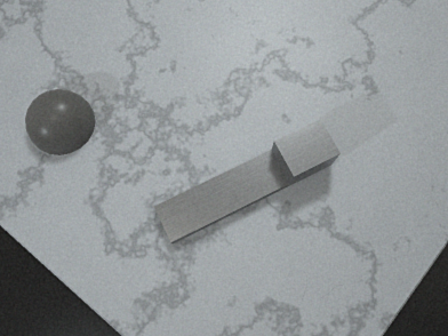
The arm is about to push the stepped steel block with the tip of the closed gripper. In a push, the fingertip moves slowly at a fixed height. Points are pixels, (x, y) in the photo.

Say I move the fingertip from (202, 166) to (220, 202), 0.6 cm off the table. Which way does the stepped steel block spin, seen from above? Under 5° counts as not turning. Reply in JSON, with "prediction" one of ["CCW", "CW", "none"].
{"prediction": "CCW"}
